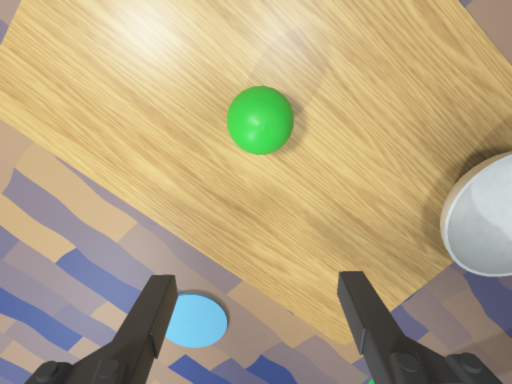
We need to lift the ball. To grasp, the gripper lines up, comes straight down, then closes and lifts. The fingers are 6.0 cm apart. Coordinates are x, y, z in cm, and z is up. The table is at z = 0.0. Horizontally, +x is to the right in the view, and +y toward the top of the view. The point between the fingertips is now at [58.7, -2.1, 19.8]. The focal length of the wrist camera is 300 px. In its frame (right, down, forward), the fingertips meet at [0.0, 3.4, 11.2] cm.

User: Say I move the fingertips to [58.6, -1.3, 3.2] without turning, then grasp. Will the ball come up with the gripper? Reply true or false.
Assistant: false

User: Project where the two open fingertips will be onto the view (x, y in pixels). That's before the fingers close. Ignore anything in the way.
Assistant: [219, 153] and [287, 152]

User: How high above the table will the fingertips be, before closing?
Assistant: 3.2 cm

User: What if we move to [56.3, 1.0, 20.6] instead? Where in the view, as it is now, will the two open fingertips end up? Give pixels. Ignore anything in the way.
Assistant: [82, 221] and [276, 217]

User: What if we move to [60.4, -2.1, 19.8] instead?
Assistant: [222, 285] and [382, 282]
